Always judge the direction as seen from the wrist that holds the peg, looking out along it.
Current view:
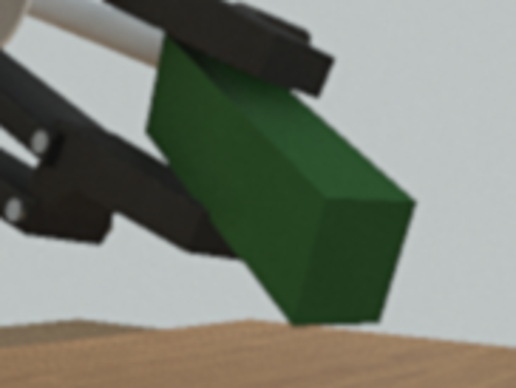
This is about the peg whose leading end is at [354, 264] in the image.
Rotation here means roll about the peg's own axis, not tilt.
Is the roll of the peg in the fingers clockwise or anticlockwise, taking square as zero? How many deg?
clockwise, 14°

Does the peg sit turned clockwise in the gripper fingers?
yes
